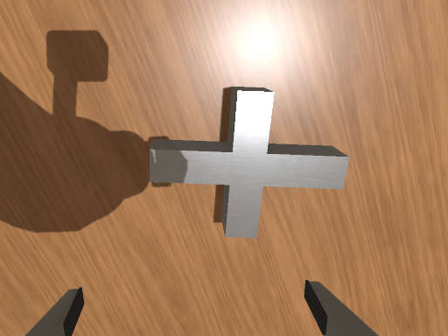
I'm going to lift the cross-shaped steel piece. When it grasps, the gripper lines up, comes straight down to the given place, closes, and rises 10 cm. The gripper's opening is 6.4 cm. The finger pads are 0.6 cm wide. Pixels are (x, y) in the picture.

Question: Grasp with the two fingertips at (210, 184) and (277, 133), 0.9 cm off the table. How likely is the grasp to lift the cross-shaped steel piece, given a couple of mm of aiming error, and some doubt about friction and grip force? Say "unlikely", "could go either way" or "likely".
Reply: likely
